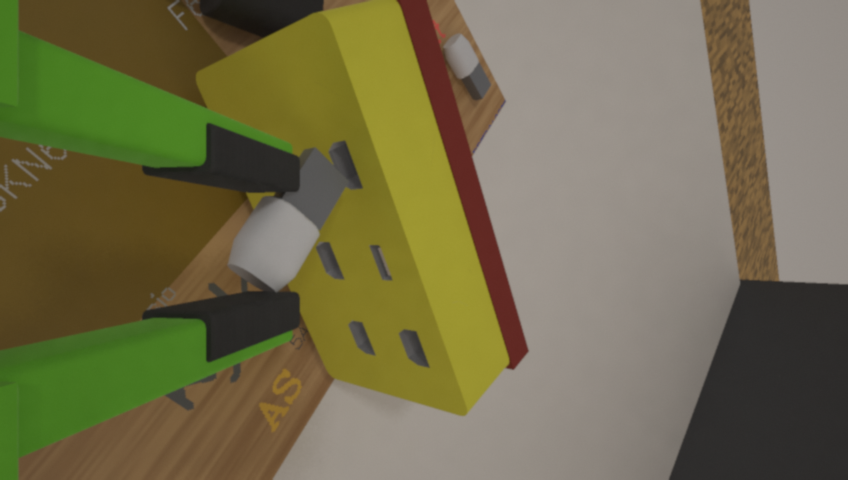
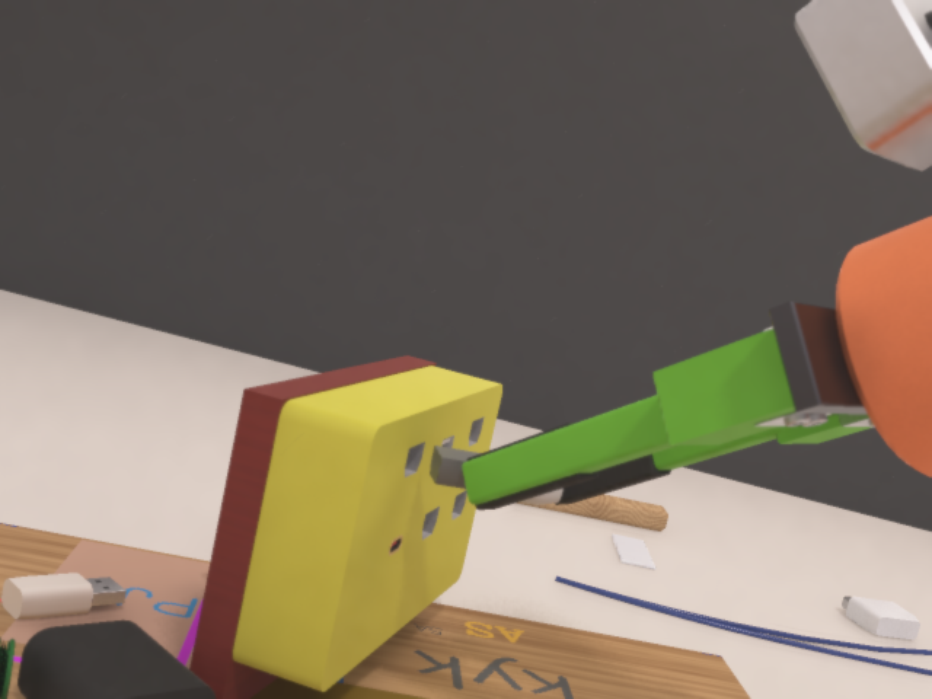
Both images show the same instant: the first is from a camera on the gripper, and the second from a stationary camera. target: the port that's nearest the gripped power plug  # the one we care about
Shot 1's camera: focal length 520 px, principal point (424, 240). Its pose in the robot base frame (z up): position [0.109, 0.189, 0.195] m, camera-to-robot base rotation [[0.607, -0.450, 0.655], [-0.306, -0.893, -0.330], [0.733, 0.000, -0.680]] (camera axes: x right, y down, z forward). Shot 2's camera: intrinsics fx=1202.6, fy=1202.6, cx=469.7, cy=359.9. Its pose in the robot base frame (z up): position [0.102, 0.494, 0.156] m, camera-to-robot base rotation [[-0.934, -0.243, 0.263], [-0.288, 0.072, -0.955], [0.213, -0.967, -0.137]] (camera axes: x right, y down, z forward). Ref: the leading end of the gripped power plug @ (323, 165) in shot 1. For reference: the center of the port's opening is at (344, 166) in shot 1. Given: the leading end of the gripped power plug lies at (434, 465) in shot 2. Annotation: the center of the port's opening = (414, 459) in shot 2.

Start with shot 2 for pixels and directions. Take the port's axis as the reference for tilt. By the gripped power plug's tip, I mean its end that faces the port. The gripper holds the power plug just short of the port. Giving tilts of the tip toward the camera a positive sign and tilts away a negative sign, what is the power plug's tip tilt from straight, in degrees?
+27.3°

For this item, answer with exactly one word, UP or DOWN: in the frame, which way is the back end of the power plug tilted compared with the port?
UP

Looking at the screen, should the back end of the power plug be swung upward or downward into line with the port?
downward

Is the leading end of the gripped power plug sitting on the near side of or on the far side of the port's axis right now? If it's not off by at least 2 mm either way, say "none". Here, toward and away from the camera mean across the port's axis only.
Near side

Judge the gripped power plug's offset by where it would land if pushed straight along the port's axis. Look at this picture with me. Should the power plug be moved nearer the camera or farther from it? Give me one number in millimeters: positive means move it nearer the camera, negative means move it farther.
-3.1 mm
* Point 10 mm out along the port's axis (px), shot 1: (318, 179)
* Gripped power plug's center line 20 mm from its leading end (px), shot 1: (286, 223)
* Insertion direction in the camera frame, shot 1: [0.61, -0.45, 0.65]
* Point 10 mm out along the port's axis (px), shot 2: (446, 468)
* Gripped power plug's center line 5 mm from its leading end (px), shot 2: (451, 468)
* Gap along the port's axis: 7.4 mm
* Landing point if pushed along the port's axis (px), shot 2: (411, 458)
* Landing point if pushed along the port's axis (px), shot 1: (342, 156)
